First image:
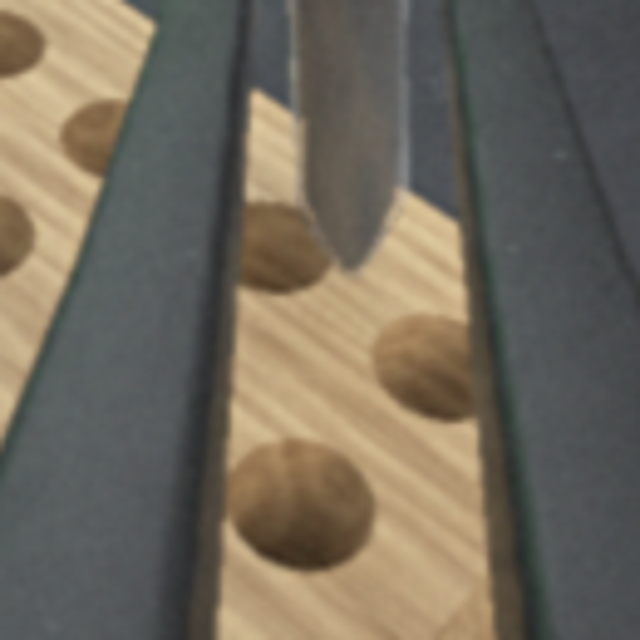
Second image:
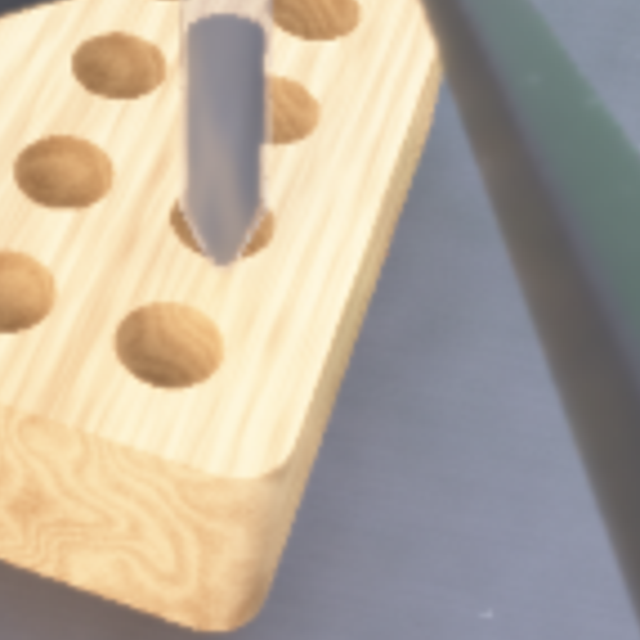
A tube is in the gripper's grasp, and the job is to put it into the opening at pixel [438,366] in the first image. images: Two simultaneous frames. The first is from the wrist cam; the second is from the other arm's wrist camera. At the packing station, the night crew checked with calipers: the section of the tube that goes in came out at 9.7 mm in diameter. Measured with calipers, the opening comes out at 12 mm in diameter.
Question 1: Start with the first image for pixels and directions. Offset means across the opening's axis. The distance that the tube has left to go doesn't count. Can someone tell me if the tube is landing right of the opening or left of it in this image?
It's landing left of it.
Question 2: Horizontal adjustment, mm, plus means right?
10 mm
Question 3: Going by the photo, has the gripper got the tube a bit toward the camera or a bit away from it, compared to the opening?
A bit away from the camera, 7 mm.
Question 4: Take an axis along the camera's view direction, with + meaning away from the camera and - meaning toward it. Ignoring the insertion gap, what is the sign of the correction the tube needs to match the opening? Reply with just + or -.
-
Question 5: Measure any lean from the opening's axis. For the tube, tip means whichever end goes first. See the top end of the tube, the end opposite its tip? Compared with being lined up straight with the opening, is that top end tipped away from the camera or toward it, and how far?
Toward the camera, 3.2 degrees.
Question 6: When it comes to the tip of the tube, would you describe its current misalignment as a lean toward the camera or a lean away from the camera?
Away
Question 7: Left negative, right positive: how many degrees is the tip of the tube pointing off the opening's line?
11.0°
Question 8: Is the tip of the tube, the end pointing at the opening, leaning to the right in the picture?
Yes
